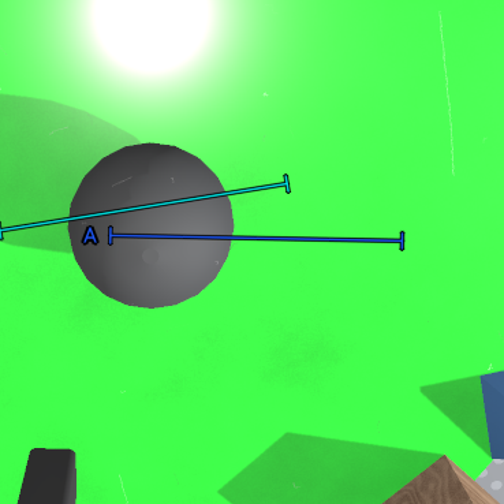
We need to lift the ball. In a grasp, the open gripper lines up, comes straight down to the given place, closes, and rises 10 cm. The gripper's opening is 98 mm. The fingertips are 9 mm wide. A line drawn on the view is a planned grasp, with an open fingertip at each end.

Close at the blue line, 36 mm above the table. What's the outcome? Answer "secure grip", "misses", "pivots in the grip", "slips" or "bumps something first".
bumps something first
